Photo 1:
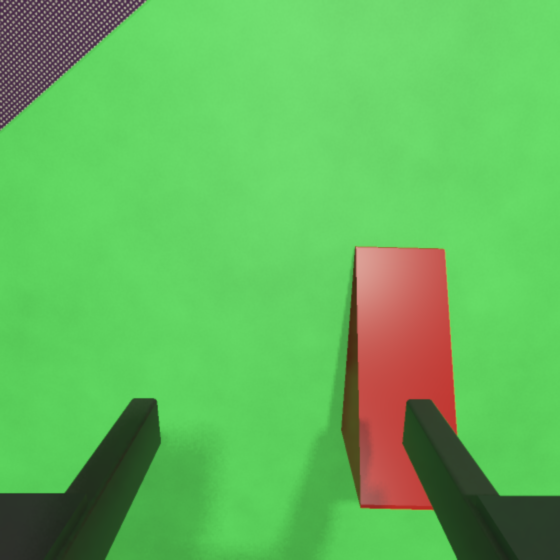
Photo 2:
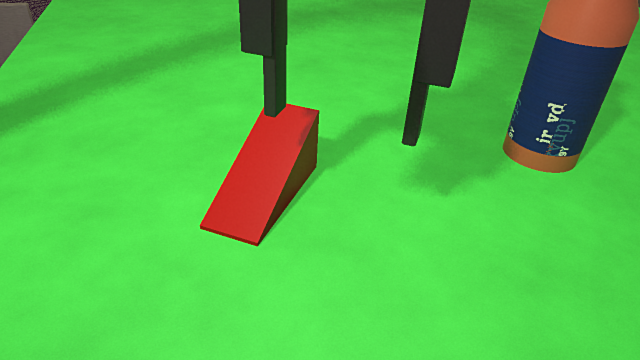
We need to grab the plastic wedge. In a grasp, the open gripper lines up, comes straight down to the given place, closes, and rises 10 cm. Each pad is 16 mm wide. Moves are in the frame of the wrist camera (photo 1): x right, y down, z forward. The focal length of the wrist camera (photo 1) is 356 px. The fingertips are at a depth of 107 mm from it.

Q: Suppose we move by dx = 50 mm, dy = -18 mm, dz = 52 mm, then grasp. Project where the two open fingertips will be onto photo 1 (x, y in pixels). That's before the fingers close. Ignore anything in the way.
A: (311, 333) and (474, 334)

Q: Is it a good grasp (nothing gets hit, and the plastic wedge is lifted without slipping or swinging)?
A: Yes.

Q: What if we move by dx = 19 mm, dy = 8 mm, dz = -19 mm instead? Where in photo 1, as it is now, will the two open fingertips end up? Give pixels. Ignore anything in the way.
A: (212, 482) and (508, 483)
